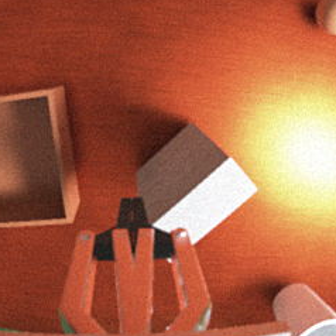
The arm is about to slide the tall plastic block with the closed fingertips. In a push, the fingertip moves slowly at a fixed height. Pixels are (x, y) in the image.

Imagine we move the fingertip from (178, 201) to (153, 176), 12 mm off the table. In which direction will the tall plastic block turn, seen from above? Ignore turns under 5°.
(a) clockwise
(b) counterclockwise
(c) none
a
